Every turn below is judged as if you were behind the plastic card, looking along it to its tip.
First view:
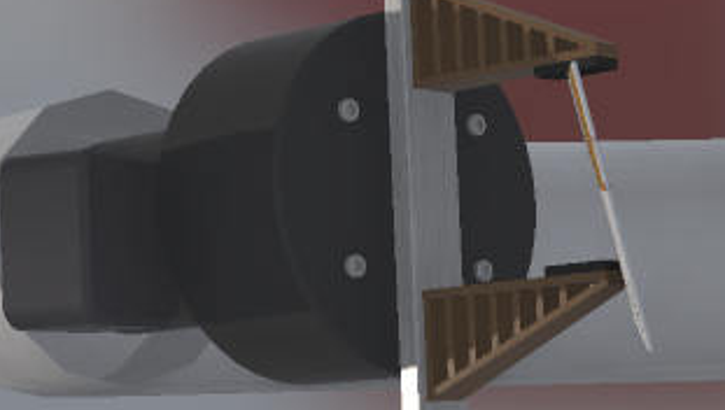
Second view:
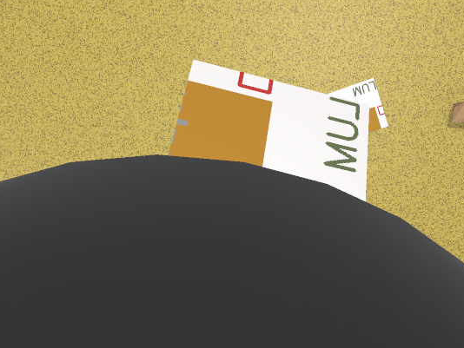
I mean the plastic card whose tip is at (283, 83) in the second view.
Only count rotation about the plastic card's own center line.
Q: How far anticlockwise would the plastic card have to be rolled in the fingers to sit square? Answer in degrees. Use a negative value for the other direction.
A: 12

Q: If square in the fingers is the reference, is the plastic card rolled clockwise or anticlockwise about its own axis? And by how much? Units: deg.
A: Clockwise, 12°

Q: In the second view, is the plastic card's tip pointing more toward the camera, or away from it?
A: Away
